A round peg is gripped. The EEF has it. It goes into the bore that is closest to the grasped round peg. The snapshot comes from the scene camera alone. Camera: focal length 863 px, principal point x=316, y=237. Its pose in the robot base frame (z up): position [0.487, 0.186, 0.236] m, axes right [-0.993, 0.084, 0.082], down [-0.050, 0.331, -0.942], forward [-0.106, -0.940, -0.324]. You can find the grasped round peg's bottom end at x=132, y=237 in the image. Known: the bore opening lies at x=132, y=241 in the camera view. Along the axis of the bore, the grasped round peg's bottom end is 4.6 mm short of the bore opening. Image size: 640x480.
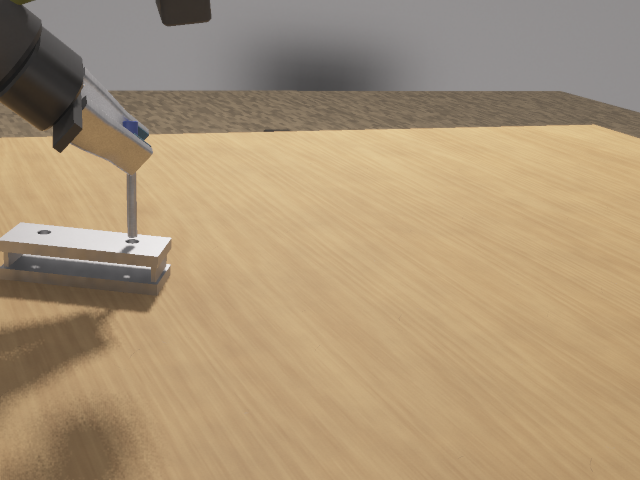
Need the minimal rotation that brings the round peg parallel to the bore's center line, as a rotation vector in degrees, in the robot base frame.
[-15, -3, 0]
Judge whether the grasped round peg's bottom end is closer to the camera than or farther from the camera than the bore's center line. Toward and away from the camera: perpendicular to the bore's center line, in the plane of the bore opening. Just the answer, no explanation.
Closer
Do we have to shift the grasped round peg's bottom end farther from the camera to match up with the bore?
Yes
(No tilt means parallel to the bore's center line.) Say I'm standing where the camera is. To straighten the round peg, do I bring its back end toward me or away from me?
Toward
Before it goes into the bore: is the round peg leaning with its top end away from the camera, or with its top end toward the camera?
away
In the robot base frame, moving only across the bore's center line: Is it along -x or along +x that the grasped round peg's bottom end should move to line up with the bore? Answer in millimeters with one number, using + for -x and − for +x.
-0.6
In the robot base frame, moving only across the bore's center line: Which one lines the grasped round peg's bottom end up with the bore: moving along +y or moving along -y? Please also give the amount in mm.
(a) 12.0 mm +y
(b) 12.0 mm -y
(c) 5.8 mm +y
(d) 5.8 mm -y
d
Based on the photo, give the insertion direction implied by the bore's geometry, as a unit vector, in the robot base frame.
[0.00, 0.00, -1.00]
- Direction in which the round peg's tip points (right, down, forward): [0.00, 1.00, 0.07]
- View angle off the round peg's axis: 86 deg
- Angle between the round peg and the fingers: 55 deg
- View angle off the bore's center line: 70 deg
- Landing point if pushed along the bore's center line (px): x=132, y=244
